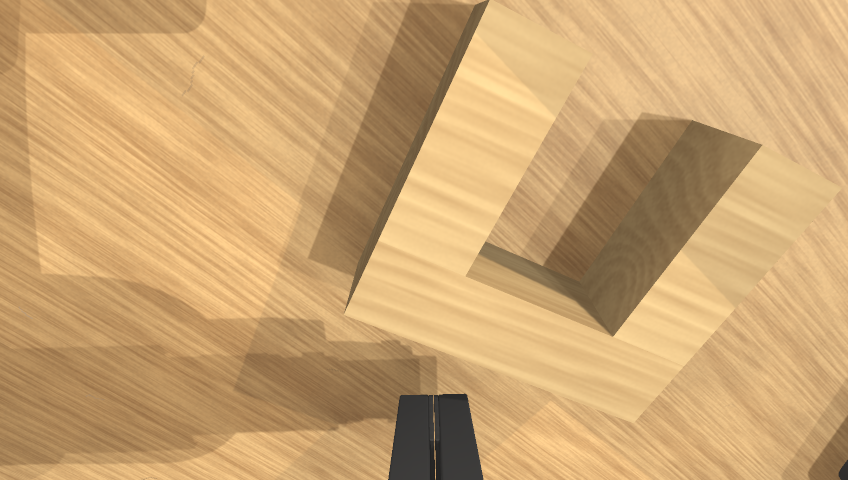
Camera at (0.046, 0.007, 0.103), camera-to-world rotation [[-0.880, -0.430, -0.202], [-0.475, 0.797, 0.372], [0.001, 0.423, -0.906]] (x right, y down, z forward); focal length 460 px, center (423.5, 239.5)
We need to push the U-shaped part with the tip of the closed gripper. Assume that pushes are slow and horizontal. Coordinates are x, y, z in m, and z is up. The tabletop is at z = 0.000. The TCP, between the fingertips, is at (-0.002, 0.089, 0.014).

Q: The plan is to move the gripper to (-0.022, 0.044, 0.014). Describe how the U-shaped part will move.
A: It slides, and turns counterclockwise by about 30° (seen from above).

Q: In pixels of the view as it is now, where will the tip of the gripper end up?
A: (601, 331)

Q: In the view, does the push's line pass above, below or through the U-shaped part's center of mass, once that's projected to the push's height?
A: Below it
